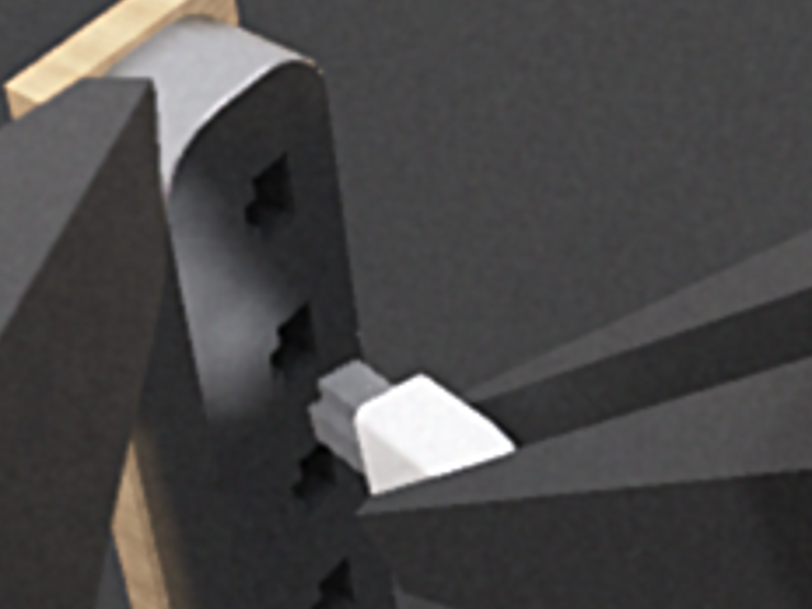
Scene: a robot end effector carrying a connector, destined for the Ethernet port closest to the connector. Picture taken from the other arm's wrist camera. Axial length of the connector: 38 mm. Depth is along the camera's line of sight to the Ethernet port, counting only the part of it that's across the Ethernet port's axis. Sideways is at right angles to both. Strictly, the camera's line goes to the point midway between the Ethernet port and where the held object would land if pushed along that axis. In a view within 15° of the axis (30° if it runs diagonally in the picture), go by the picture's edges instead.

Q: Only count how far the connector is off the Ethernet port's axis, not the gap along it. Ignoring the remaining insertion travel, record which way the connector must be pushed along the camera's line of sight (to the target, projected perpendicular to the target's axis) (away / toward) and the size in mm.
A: Toward, 7 mm

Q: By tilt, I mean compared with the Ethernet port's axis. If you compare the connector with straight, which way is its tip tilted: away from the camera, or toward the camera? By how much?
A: Away from the camera, 21.0 degrees

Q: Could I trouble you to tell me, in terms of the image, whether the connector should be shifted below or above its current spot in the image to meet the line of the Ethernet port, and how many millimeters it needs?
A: Above, 4 mm
